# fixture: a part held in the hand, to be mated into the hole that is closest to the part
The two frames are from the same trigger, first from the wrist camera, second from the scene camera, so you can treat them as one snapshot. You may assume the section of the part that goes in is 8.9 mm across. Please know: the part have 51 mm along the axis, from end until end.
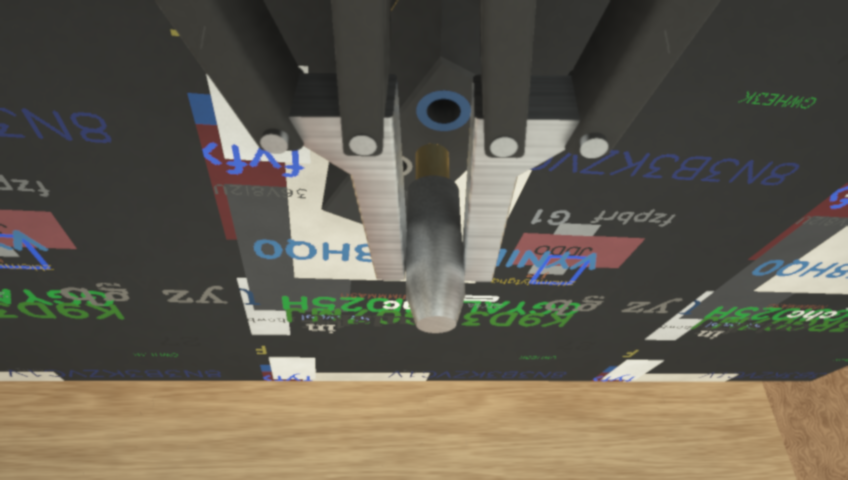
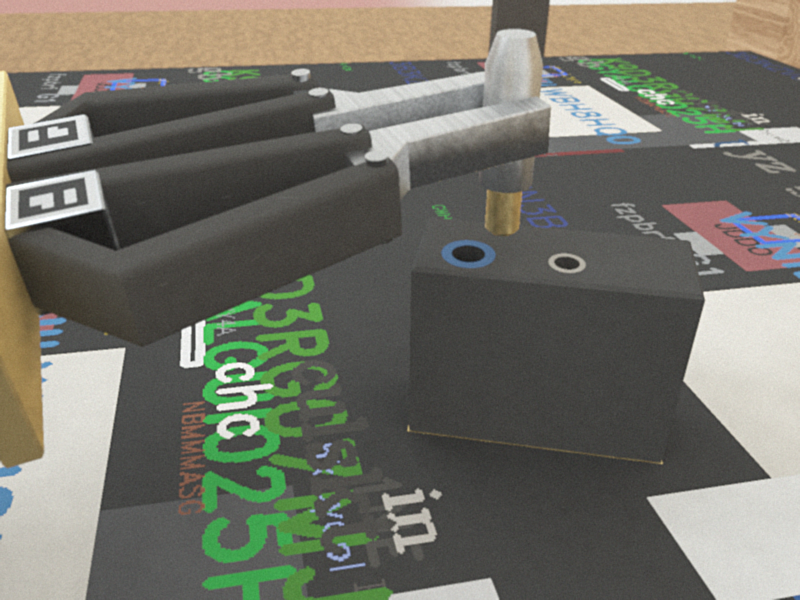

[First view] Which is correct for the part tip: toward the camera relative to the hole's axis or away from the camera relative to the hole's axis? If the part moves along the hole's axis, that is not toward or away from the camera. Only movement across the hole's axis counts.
Away
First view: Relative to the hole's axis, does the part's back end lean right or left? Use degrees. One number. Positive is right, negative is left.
2
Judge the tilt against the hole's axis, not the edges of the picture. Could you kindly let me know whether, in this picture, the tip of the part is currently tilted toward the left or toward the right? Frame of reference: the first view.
The tip is tilted toward the left.
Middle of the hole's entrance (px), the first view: (443, 111)
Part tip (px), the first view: (432, 151)
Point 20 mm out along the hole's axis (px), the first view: (442, 169)
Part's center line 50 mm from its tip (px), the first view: (436, 321)
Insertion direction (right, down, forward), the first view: [0.02, -0.83, 0.56]
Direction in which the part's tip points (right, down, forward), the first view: [-0.02, -0.83, 0.55]
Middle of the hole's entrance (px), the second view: (468, 253)
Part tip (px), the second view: (501, 231)
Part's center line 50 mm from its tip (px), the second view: (515, 37)
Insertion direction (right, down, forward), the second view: [0.00, 0.82, 0.57]
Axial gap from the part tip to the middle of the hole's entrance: 7 mm
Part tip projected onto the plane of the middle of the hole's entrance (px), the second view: (499, 253)
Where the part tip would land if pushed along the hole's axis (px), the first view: (432, 132)
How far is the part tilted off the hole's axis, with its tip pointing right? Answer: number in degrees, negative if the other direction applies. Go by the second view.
1
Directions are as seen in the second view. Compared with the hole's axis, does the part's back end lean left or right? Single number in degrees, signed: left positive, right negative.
1
